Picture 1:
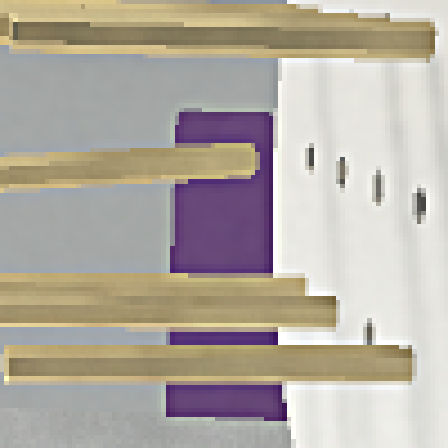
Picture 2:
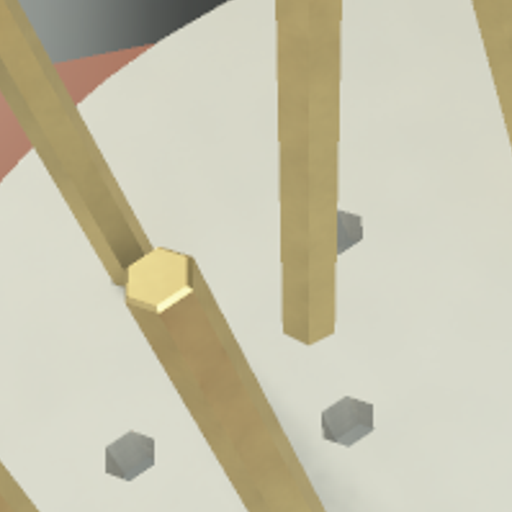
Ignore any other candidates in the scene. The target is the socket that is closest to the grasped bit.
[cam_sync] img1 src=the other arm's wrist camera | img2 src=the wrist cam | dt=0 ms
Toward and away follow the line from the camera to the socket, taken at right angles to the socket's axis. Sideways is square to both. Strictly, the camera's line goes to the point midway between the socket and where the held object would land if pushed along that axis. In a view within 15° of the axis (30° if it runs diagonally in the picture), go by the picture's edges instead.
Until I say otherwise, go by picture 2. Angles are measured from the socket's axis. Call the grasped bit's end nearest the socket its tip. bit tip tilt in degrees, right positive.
-13

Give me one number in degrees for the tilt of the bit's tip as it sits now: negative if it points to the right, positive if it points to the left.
+13°

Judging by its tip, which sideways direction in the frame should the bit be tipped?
Right

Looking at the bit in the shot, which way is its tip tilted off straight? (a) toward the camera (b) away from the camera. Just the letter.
b

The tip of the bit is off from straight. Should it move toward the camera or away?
toward

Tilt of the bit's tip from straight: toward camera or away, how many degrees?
Away, 7°

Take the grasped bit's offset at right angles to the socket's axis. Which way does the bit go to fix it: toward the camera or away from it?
Toward the camera, 1.5 mm.

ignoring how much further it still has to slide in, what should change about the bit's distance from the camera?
make it closer

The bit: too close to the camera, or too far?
Too far
